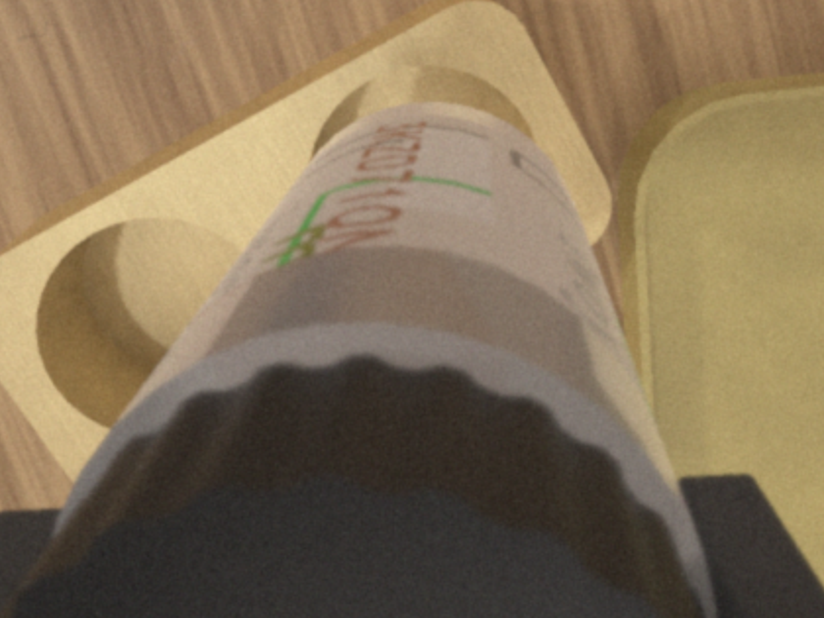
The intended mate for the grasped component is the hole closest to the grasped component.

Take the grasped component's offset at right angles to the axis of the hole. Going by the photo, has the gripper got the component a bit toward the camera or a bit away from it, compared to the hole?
A bit toward the camera, 2.2 mm.

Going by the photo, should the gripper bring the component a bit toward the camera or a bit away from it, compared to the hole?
A bit away from the camera, 2.2 mm.

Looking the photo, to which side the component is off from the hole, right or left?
Left

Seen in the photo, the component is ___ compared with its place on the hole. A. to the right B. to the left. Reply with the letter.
B

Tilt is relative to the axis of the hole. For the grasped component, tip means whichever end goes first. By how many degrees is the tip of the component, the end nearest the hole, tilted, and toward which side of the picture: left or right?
7° to the right

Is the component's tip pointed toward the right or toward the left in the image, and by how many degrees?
Toward the right, 7°

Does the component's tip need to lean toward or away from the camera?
It needs to lean toward the camera.

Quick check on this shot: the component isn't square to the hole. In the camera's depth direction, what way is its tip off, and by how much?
Away from the camera, 2°
